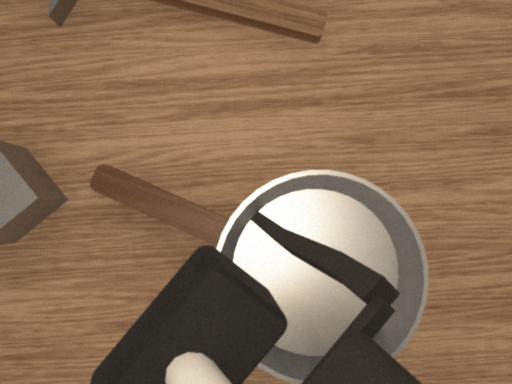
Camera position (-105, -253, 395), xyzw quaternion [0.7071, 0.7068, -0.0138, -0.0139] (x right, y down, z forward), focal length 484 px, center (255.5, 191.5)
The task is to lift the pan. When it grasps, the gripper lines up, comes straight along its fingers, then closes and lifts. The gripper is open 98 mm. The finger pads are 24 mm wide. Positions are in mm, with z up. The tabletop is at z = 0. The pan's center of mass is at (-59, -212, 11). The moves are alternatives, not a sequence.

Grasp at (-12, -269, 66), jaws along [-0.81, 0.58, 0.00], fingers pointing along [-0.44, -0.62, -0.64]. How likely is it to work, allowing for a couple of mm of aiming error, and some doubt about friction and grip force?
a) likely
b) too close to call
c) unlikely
c

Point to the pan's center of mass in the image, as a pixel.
(307, 269)

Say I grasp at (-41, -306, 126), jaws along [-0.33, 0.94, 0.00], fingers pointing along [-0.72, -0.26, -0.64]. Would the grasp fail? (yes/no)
yes
